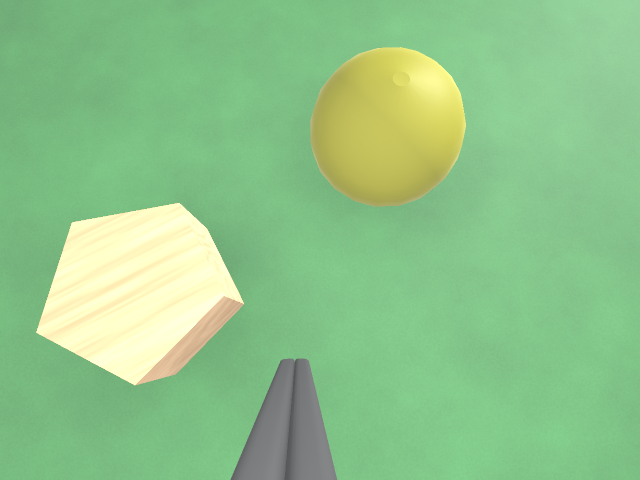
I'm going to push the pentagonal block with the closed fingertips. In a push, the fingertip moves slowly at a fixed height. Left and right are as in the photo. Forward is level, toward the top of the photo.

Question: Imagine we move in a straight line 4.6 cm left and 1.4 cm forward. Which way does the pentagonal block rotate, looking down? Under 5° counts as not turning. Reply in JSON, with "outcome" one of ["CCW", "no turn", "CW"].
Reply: {"outcome": "CW"}
